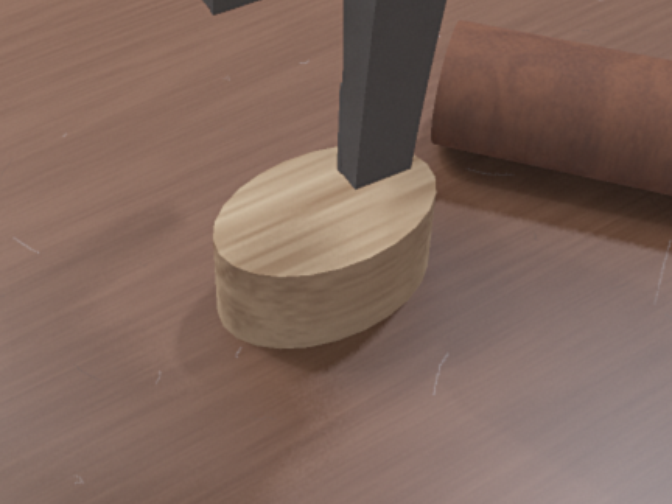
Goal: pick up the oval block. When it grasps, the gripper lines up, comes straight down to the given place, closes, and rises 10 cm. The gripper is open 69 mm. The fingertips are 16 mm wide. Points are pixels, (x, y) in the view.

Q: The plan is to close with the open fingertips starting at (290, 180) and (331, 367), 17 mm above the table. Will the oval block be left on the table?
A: No.
